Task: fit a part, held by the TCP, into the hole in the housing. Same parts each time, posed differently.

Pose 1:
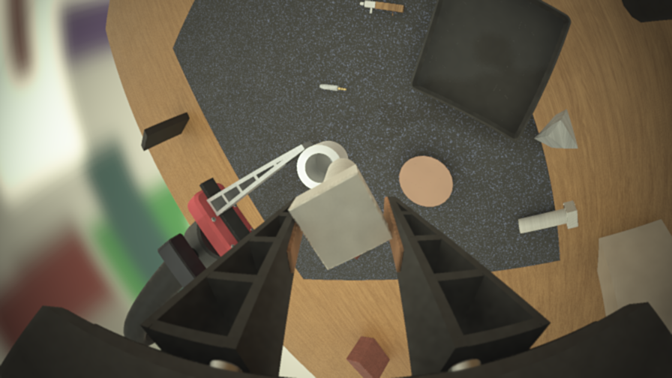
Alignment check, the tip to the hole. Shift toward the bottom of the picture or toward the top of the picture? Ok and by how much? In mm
Up, 2.1 mm

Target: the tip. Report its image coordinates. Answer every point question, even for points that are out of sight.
(342, 173)

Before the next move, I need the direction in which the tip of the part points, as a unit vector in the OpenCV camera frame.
[0.03, -0.25, 0.97]

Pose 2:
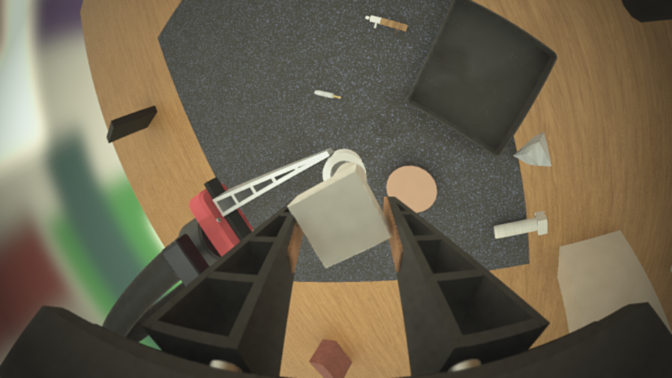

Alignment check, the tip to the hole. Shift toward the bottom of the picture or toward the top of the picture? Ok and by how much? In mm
Down, 2.2 mm

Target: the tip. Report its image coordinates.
(350, 177)

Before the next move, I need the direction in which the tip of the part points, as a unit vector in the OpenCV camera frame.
[0.10, -0.21, 0.97]

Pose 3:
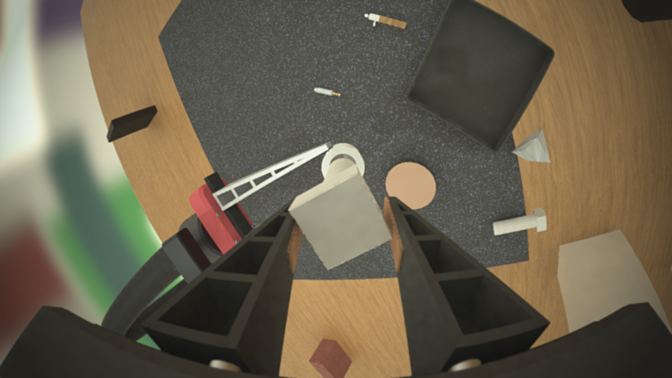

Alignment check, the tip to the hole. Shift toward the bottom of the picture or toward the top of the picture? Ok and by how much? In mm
0.0 mm

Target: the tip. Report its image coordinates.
(342, 173)

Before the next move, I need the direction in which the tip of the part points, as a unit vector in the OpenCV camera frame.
[0.03, -0.25, 0.97]

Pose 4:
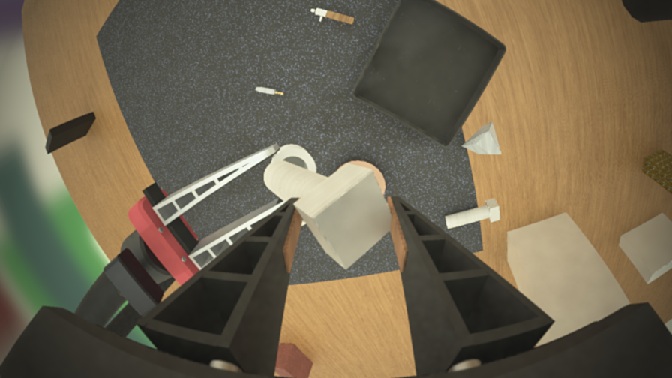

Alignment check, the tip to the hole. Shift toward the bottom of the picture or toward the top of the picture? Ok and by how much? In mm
Up, 0.5 mm

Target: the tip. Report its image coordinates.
(279, 176)

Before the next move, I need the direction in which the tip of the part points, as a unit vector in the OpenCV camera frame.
[-0.50, -0.22, 0.84]

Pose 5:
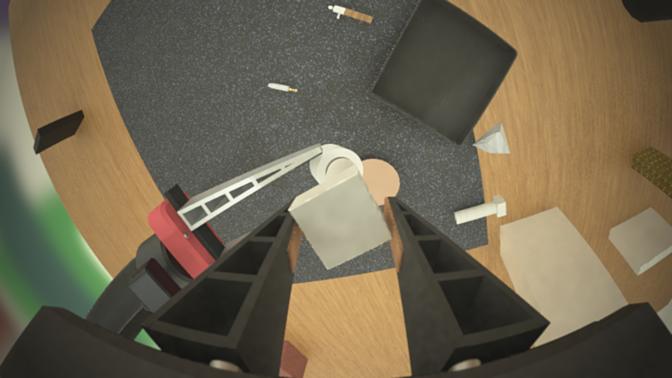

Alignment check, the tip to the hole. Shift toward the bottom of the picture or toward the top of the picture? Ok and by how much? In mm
Up, 0.1 mm

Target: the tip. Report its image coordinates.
(342, 173)

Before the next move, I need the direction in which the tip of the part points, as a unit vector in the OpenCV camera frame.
[0.03, -0.25, 0.97]

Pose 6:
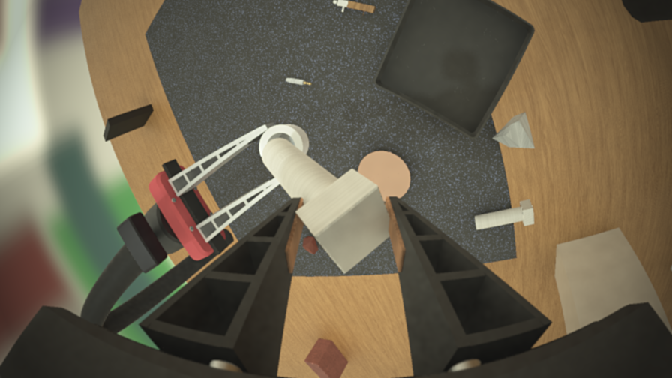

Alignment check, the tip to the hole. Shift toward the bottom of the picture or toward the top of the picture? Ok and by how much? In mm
Up, 2.1 mm

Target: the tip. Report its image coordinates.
(277, 154)

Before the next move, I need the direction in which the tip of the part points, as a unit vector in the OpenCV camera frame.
[-0.50, -0.42, 0.76]

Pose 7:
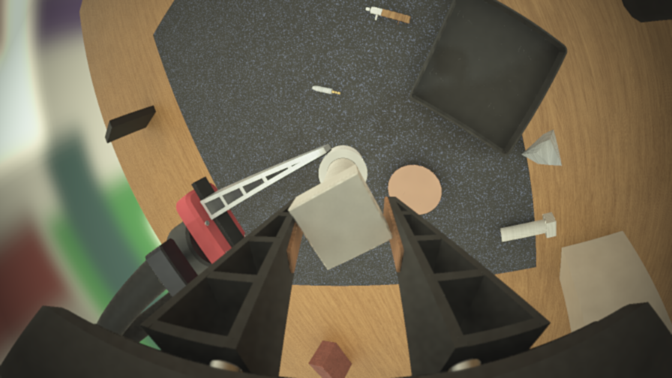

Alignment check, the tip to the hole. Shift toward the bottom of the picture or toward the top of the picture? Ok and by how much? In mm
0.0 mm

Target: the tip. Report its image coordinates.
(342, 173)

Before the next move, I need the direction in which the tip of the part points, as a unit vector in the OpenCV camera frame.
[0.03, -0.25, 0.97]
